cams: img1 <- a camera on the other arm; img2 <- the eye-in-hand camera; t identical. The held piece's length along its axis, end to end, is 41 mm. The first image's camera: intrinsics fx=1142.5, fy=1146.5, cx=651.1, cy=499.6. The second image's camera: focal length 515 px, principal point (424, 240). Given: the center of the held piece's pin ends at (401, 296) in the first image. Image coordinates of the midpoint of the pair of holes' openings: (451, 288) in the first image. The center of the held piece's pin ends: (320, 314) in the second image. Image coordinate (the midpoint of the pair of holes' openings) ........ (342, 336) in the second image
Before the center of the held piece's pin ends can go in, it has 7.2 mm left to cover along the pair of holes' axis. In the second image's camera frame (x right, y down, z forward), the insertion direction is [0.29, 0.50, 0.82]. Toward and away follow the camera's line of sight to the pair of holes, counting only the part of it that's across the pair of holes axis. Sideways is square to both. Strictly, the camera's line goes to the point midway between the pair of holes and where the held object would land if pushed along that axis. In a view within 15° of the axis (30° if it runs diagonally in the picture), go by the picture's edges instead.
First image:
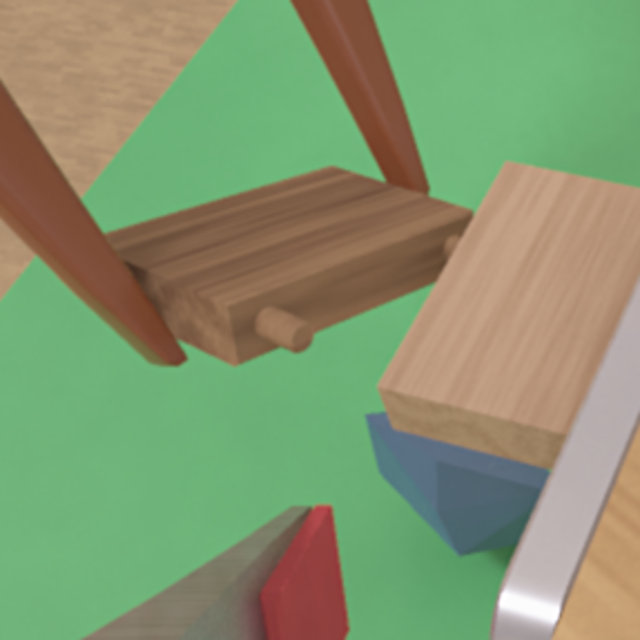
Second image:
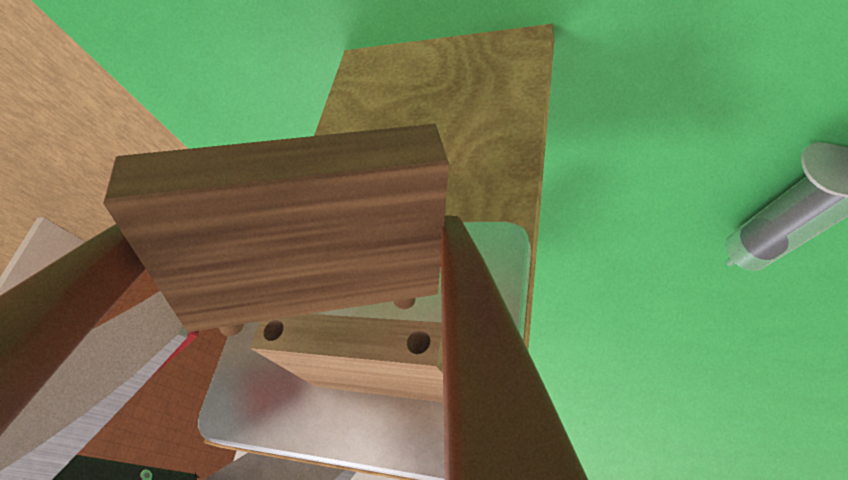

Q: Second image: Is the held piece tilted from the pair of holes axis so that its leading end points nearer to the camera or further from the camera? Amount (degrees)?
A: Further, 9°
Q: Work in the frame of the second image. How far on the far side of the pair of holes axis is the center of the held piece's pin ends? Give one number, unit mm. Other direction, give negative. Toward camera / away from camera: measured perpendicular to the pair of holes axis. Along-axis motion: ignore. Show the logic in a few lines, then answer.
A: The second image: leading end at (320, 314), pair of holes at (342, 336)
The first image: leading end at (401, 296), pair of holes at (451, 288)
Let g be the gap along the axis, d the offset away from the second image's camera, and s the offset downward in the second image
s ≈ -0.5 mm
In the second image it looks 6.1 mm out along the axis: 0.54 g + 0.84 d = 6.1
In the first image it looks 6.5 mm out along the axis: 0.92 g + 0.06 d + 0.39 s = 6.5
Solving: g = 7.1 mm, d = 2.7 mm
So: +2.7
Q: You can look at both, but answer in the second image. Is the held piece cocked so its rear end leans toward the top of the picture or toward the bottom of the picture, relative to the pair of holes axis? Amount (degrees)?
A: Up, 18°
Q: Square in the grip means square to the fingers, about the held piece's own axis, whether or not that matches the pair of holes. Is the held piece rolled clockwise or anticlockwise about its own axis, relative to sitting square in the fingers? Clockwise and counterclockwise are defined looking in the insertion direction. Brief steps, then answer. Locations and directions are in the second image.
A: Across its leading end, its midline runs from (221, 329) to (414, 299)
Square in the fingers, that would run from (224, 310) to (416, 318)
So it's rolled about 13° anticlockwise
So: Anticlockwise
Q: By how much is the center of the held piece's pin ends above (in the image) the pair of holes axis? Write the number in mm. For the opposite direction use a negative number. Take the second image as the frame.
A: +0.5
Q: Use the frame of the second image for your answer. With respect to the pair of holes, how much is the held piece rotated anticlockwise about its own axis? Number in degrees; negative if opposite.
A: +23
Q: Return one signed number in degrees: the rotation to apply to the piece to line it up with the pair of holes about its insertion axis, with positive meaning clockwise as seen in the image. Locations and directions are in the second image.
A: 23
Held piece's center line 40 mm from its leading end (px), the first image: (224, 228)
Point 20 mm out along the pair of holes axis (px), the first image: (322, 259)
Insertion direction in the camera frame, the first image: [0.95, 0.25, -0.20]
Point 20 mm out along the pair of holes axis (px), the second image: (294, 296)
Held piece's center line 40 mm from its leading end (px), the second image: (284, 163)
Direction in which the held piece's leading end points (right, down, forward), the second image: [-0.03, 0.64, 0.77]
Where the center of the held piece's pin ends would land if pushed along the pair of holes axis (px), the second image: (336, 327)
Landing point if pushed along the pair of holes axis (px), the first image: (448, 308)
